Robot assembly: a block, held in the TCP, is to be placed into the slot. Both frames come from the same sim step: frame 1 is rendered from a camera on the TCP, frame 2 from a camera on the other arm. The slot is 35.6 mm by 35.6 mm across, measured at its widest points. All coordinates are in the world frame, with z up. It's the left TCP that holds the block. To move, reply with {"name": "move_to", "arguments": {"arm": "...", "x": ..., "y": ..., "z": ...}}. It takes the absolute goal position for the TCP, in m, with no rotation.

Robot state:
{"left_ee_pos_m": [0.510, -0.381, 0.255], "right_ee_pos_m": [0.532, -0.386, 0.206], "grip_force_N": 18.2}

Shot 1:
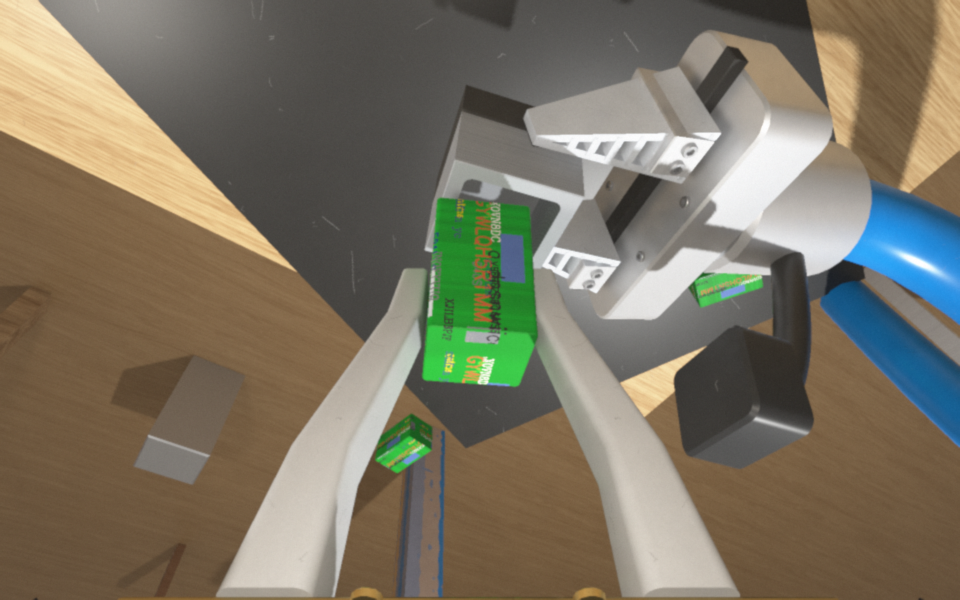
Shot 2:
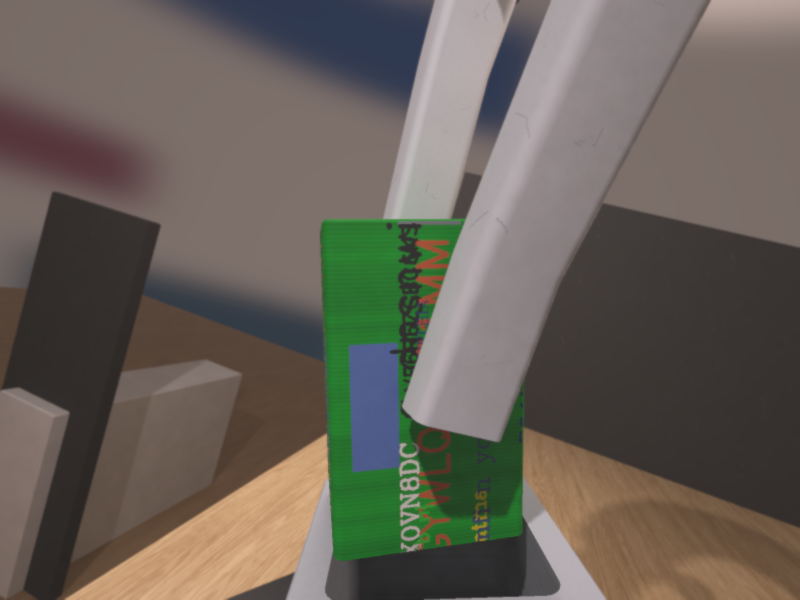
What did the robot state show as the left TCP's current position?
[0.510, -0.381, 0.255]

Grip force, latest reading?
18.2 N
